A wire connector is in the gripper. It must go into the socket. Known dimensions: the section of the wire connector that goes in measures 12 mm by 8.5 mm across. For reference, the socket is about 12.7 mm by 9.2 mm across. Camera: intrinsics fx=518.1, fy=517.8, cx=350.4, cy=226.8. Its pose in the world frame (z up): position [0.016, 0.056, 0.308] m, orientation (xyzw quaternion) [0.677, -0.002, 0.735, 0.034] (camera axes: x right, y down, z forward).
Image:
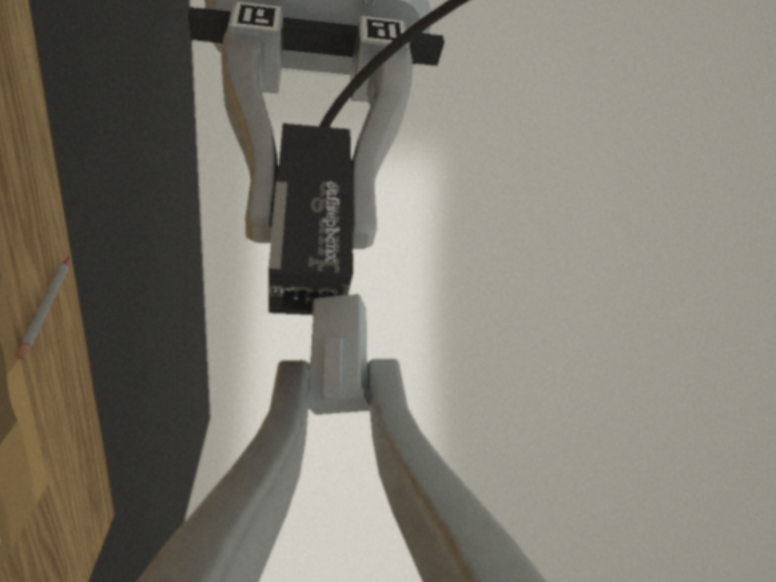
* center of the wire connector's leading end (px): (340, 303)
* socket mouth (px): (308, 300)
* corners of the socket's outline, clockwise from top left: (283, 290), (335, 292), (331, 311), (282, 308)
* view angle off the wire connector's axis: 60.2 degrees
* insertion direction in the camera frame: [-0.02, -0.79, 0.62]
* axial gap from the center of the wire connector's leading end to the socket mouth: 0 mm
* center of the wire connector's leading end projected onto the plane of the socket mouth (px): (340, 302)
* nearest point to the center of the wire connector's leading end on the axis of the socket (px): (308, 302)

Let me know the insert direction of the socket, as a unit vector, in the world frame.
[0.66, 0.75, 0.00]

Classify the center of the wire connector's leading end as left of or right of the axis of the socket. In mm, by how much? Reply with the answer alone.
8 mm right

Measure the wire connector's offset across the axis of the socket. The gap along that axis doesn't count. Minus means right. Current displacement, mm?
-8 mm

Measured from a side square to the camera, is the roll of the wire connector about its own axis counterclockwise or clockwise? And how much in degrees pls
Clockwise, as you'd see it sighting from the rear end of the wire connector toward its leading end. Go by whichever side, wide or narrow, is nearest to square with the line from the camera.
15.2 degrees counterclockwise

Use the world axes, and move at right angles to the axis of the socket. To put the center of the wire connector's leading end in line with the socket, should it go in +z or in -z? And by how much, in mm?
8 mm -z

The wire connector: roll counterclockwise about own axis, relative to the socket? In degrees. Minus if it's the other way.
+21.1

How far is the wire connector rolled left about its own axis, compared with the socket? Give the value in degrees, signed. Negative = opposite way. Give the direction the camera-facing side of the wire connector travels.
+21.1

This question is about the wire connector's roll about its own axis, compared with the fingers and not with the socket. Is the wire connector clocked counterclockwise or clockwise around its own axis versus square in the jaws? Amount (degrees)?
14.5 degrees counterclockwise

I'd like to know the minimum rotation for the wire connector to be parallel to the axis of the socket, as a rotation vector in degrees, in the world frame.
[-1, 1, 0]

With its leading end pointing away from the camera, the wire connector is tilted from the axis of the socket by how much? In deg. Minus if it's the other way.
+0.1

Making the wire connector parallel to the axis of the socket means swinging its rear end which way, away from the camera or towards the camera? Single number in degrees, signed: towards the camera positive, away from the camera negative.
-0.1
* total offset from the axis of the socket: 8 mm
